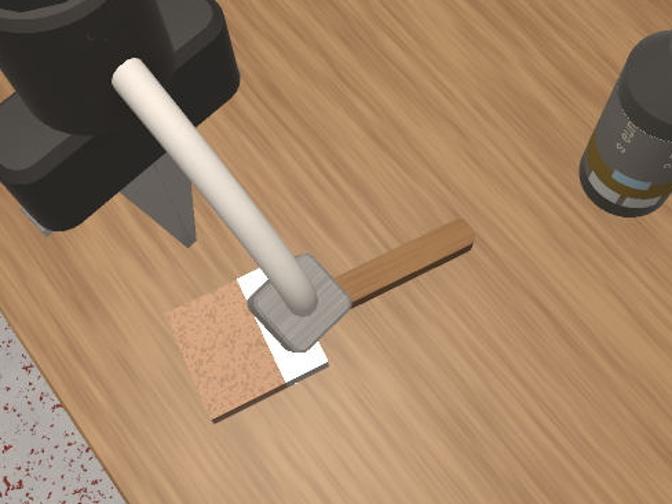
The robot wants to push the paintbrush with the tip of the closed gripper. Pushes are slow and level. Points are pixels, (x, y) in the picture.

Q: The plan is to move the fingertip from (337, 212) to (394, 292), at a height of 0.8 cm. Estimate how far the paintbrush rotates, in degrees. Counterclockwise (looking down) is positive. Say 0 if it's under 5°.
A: -17
